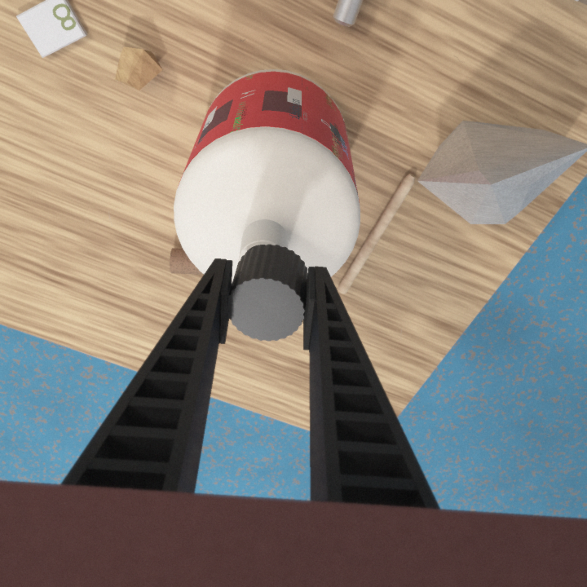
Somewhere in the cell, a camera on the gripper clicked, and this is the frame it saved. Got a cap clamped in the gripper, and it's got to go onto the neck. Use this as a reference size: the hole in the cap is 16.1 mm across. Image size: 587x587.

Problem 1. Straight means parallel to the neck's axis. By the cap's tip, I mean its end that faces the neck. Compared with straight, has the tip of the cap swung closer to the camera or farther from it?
closer
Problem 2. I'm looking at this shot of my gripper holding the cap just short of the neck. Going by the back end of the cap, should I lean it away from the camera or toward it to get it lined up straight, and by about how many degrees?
Toward the camera, 2°
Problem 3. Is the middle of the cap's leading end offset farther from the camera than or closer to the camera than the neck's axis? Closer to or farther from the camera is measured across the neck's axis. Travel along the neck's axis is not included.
Closer
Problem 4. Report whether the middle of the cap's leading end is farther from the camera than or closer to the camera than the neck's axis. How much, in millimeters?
1 mm closer
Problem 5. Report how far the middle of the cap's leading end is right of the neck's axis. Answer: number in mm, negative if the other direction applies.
3
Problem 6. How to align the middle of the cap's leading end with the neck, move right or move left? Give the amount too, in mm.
3 mm left
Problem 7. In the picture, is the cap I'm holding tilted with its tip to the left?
No
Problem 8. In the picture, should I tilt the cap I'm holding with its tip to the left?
Yes
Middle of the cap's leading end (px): (272, 275)
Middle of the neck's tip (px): (263, 262)
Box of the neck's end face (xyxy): [238, 240, 287, 282]
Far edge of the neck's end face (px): (261, 282)
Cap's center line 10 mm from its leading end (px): (268, 294)
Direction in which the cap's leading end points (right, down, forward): [0.09, -0.58, 0.81]
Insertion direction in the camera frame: [0.01, -0.55, 0.83]
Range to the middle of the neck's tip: 19.8 cm
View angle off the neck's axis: 31°
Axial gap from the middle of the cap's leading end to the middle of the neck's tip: 9 mm
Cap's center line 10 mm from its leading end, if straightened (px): (271, 293)
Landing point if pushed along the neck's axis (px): (273, 261)
